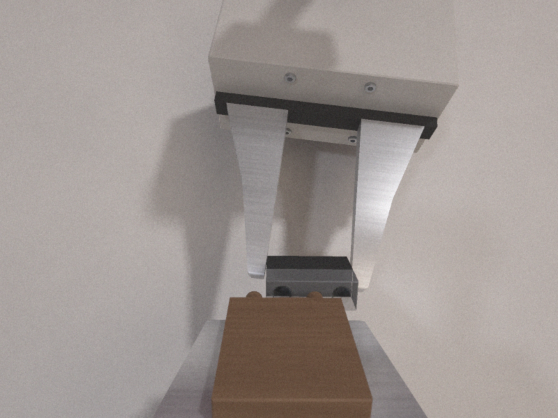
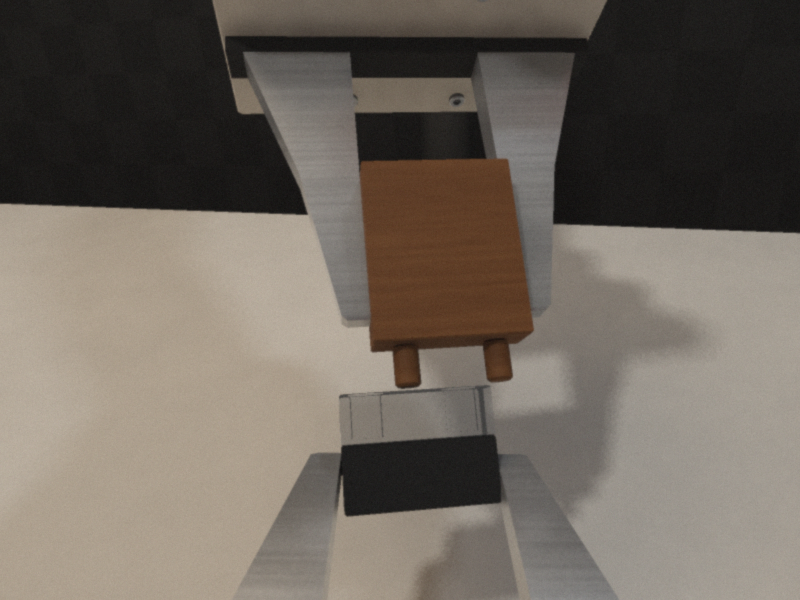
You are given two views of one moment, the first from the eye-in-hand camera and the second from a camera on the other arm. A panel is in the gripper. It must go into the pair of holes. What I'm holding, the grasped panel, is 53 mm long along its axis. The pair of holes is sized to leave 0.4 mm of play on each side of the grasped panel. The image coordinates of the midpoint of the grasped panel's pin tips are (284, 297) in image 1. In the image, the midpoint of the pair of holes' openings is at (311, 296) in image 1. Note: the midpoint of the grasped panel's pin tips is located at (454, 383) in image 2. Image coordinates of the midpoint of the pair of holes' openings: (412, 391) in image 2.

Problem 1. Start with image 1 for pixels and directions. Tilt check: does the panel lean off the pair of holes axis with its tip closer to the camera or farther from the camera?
closer
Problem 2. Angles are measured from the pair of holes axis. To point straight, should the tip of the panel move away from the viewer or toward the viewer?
away
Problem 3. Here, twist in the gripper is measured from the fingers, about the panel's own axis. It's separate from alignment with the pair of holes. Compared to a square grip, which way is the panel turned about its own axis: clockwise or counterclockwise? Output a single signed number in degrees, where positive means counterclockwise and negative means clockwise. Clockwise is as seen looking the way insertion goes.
0
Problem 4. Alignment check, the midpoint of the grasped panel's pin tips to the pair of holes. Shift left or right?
right
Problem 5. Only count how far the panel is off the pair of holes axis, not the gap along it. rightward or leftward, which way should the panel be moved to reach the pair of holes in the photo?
rightward
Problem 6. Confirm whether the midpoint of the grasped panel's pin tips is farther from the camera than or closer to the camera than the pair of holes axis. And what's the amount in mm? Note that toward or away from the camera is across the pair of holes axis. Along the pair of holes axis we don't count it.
closer, 1.3 mm
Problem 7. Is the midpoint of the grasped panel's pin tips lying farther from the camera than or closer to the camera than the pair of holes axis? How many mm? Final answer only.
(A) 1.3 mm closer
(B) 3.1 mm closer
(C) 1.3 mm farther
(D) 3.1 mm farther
A
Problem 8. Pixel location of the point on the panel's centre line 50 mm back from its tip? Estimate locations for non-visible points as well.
(291, 412)
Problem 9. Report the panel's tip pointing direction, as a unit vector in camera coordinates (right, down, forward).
[-0.02, -0.32, 0.95]
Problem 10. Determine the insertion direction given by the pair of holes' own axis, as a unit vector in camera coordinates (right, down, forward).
[-0.02, -0.26, 0.97]
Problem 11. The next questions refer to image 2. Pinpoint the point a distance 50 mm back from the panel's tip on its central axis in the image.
(432, 180)
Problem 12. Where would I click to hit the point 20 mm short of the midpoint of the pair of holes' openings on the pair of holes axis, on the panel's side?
(405, 302)
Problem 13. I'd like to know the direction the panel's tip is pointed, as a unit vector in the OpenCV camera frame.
[0.08, 0.96, -0.28]
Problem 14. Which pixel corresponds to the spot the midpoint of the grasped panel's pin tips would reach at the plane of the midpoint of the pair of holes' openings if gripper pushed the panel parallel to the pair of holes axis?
(455, 388)
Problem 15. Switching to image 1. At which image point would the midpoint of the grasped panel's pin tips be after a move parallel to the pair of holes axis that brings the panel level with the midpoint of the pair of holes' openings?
(284, 296)
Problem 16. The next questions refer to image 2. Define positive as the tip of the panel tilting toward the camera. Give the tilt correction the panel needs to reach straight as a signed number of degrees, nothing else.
-3
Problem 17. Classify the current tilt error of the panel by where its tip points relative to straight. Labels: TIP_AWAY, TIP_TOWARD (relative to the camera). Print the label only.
TIP_TOWARD
